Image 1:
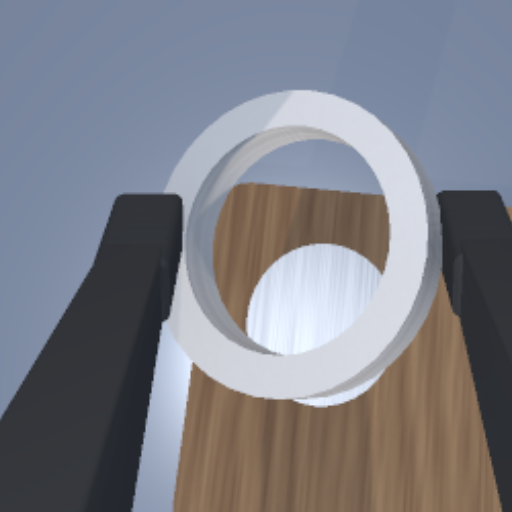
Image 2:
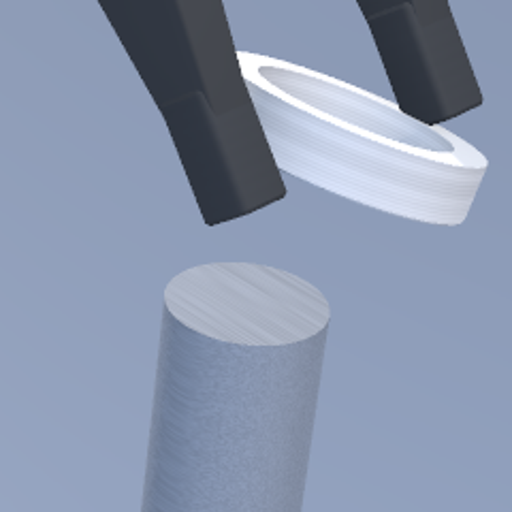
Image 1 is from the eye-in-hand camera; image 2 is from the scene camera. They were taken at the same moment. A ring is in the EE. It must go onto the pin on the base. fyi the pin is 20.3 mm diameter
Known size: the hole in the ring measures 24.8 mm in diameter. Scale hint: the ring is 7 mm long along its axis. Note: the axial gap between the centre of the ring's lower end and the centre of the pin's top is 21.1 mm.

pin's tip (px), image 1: [322, 322]
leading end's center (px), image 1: [307, 243]
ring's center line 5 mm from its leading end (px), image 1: [292, 238]
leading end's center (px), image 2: [332, 167]
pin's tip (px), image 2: [247, 303]
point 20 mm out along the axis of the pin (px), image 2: [266, 155]
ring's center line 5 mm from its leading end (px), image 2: [348, 127]
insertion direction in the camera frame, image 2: [-0.12, 0.81, 0.57]
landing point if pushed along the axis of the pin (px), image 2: [310, 323]
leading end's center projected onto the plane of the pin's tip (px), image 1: [305, 259]
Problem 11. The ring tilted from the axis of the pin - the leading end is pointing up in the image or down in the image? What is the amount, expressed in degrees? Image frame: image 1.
down, 2 degrees
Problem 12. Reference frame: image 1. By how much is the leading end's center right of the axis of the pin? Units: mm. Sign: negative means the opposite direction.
-2
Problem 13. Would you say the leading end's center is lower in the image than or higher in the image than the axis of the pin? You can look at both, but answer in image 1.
higher
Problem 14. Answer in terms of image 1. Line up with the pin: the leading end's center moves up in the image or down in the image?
down
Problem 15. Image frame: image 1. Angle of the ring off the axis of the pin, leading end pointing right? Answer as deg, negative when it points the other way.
+21
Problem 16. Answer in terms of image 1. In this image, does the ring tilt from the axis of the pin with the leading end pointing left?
no
